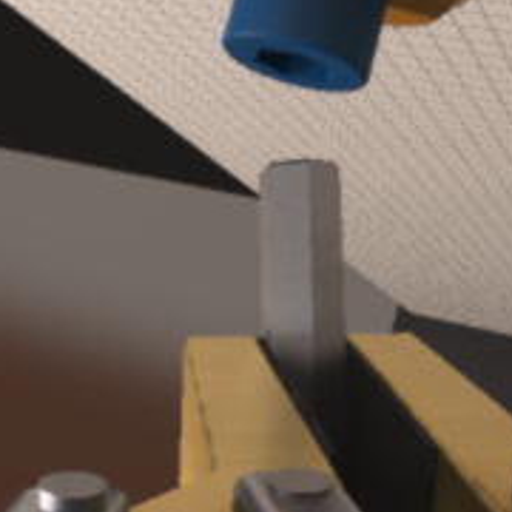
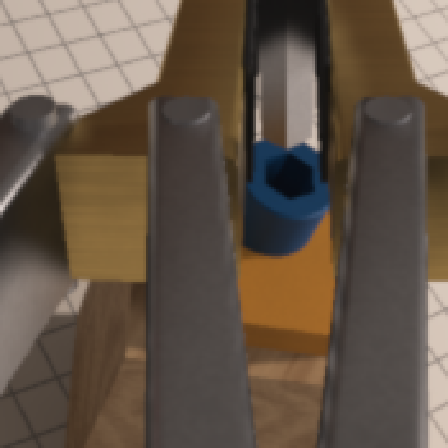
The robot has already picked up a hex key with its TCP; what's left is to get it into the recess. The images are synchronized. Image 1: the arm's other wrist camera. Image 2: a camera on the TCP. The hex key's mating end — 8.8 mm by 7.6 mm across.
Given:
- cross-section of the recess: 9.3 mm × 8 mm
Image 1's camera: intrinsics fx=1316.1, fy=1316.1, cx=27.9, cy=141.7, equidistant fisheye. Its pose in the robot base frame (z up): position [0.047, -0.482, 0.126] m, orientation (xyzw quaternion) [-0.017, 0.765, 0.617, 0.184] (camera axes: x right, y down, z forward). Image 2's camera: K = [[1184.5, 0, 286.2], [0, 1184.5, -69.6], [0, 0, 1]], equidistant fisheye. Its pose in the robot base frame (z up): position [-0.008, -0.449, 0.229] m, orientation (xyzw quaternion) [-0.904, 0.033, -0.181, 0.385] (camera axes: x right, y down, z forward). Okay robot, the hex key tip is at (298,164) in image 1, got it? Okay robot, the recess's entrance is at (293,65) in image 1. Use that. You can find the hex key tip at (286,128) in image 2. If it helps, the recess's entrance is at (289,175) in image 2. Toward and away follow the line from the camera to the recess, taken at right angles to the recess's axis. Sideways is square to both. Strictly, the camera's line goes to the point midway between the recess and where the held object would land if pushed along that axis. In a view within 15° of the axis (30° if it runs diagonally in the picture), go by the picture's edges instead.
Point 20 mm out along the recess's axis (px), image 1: (241,252)
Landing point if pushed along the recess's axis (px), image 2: (268,164)
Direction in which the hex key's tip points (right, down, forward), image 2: [0.00, 0.74, 0.68]
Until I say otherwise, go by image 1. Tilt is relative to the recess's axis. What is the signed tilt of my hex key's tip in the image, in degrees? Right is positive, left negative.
-18°
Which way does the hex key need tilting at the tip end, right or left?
Right
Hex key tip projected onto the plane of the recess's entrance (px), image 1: (322,79)
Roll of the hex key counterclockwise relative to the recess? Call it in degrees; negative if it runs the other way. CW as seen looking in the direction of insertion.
0
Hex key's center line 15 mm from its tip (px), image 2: (286,62)
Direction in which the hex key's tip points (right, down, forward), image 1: [0.00, -0.98, 0.19]
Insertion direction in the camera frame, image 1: [0.30, -0.94, 0.17]
